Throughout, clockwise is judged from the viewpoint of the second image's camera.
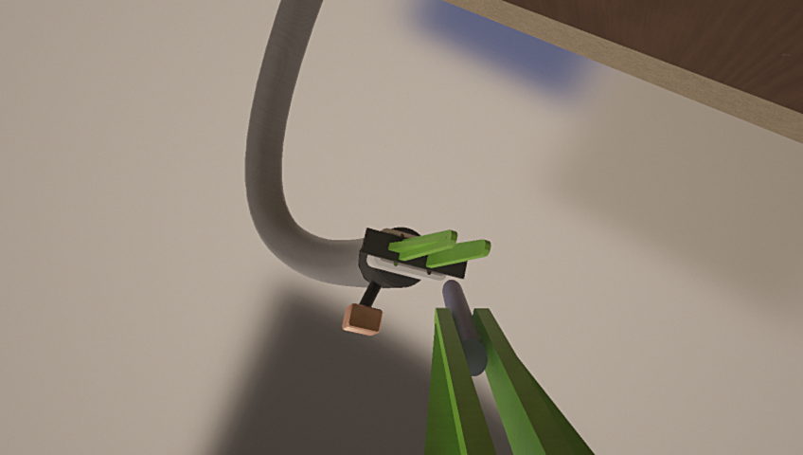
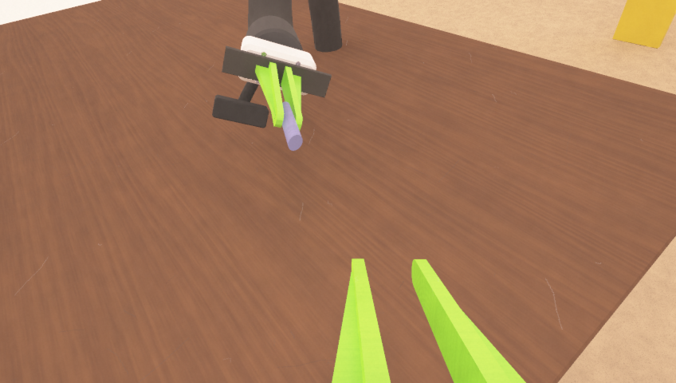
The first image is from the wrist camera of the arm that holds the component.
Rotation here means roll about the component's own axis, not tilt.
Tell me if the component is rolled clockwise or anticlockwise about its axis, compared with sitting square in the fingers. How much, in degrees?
clockwise, 13 degrees

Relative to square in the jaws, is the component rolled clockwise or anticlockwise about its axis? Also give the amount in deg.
clockwise, 13 degrees

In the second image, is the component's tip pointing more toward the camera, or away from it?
toward
